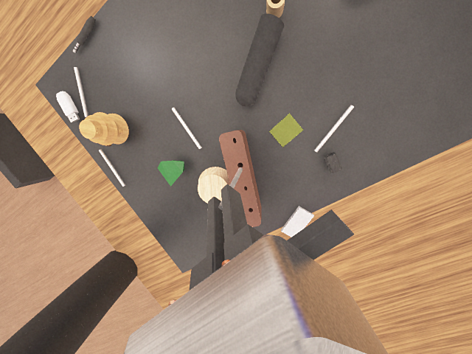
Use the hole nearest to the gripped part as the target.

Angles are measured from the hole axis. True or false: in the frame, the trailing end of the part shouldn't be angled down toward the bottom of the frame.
True
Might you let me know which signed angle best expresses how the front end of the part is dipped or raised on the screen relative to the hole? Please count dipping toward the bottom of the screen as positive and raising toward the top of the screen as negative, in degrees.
-16.3°
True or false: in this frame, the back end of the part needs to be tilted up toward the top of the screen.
True
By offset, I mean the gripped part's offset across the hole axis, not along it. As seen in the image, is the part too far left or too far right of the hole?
Too far right
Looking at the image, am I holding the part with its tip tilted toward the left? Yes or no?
No
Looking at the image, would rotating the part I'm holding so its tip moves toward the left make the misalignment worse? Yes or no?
No
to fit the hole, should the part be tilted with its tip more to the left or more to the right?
left
